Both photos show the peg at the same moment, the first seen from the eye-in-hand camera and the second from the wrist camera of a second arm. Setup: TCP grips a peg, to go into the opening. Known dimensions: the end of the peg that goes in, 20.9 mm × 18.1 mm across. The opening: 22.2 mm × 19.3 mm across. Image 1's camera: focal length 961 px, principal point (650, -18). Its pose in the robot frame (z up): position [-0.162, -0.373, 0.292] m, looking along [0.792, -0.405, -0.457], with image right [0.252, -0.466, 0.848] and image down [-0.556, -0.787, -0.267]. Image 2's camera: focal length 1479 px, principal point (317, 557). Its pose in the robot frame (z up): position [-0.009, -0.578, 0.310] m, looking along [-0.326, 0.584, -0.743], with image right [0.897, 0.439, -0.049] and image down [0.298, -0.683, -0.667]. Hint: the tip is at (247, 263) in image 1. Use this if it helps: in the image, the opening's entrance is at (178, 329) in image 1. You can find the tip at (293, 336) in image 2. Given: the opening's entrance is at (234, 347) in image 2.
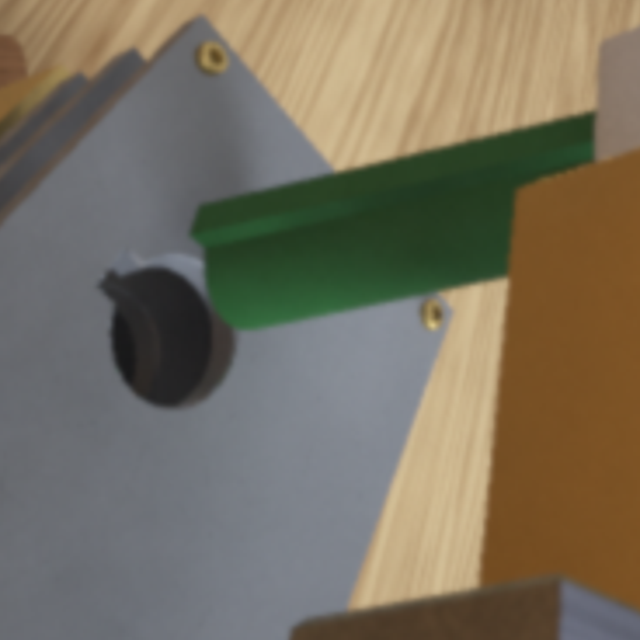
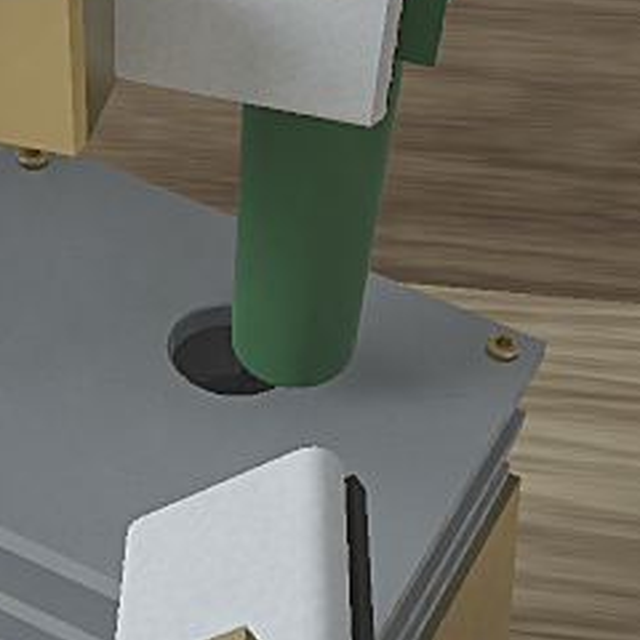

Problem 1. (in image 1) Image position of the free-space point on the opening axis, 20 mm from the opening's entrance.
(291, 292)

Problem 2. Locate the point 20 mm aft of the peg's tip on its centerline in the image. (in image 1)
(375, 235)

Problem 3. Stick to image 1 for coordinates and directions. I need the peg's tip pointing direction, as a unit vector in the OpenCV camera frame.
[-0.95, 0.25, 0.20]

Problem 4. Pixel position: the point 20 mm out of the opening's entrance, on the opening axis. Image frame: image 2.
(242, 243)

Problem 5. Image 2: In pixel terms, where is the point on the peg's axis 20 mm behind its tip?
(303, 246)

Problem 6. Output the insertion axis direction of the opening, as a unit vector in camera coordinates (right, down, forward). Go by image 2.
[-0.10, 0.61, 0.79]

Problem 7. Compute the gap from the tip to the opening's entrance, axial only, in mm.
7

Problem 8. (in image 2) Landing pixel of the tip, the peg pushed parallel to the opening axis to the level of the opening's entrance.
(289, 370)

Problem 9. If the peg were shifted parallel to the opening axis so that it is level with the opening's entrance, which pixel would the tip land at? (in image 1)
(211, 276)

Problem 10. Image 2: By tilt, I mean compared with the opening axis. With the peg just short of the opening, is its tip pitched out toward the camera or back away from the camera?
Back away from the camera

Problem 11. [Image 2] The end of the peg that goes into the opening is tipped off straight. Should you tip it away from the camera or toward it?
toward

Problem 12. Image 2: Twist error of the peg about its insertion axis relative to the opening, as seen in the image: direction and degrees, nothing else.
counterclockwise 16°

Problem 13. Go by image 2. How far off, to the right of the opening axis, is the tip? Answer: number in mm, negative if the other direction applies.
+8

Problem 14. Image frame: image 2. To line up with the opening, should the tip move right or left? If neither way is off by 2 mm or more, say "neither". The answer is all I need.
Left

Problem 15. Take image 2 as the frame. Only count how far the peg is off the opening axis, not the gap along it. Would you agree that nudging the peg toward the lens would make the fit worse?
Yes

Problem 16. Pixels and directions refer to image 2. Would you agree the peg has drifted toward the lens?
Yes
